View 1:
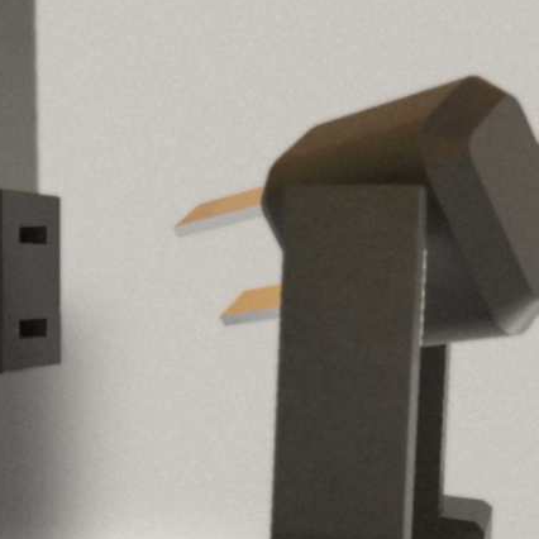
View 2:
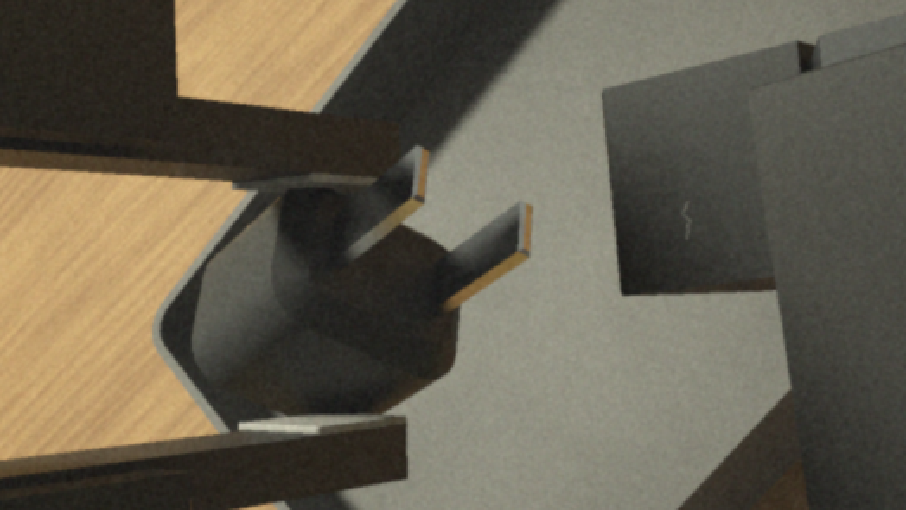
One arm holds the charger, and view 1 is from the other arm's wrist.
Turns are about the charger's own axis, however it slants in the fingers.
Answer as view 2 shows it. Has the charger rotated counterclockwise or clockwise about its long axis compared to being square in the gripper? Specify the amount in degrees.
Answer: clockwise, 26 degrees
